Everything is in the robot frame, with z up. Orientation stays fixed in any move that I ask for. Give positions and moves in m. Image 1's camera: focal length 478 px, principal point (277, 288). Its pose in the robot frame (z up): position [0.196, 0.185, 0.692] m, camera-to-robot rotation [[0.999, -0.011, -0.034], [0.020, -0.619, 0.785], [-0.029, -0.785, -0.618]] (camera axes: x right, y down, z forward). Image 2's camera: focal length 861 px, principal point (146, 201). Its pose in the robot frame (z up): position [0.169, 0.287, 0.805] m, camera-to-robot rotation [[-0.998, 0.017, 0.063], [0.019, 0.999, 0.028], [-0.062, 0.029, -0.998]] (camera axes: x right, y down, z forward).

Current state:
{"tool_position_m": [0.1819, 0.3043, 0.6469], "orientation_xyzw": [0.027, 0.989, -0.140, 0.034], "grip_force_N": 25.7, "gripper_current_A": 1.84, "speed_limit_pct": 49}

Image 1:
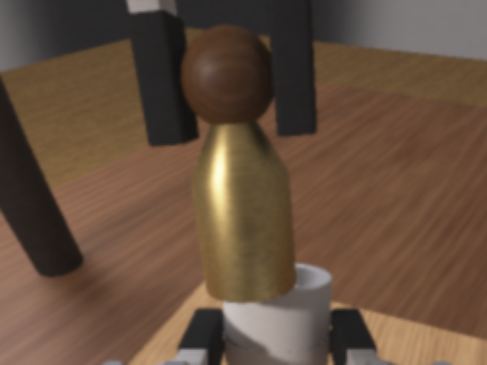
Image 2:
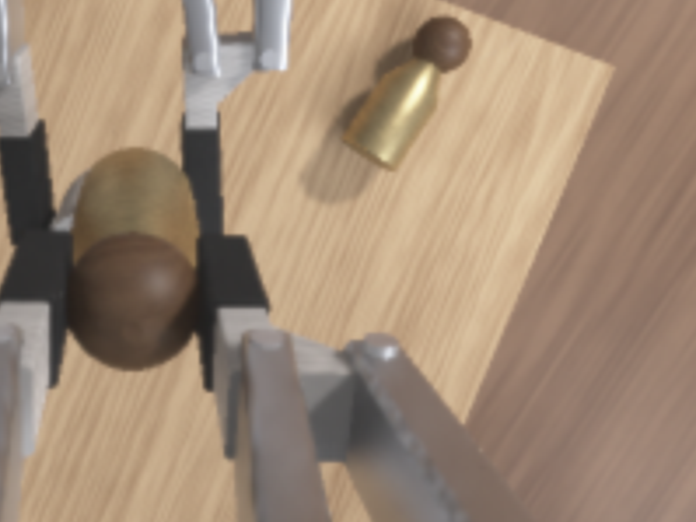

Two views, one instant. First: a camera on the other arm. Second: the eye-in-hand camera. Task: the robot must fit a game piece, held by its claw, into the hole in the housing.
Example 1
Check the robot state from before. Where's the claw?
[0.1819, 0.3043, 0.6469]
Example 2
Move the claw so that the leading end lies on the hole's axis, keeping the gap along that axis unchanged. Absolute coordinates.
[0.1886, 0.3220, 0.6399]
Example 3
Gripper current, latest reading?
1.84 A
